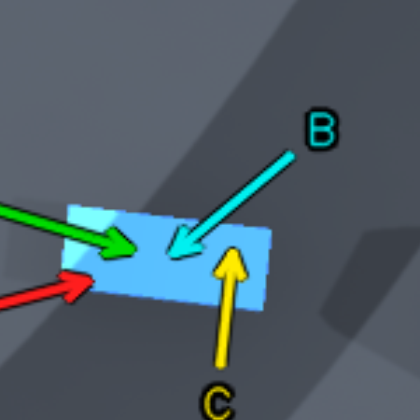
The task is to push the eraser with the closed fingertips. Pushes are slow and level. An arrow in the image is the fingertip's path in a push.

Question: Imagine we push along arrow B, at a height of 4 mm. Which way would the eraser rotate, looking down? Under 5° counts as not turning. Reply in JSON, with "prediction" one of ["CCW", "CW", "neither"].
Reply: {"prediction": "CW"}
